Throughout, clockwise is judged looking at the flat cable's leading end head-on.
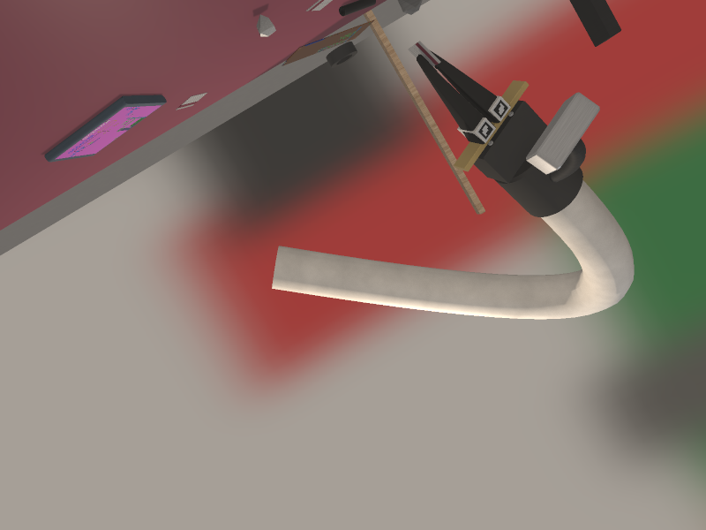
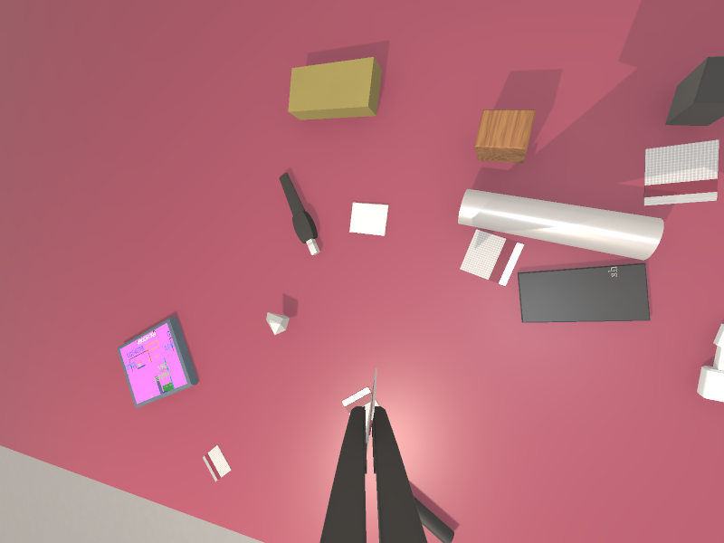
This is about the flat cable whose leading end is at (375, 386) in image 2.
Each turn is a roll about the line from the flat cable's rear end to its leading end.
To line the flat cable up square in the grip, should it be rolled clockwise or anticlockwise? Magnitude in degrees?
Anticlockwise, 5.6°
